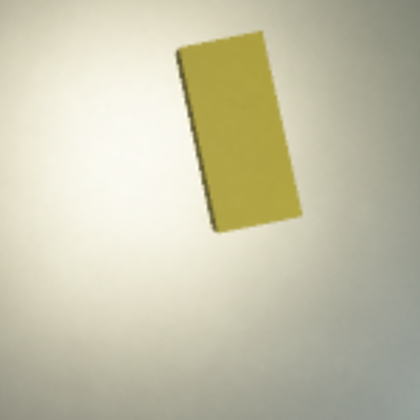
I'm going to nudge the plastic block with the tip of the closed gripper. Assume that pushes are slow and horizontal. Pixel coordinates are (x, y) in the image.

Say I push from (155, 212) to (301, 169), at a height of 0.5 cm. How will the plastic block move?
It slides, and turns counterclockwise by about 55° (seen from above).
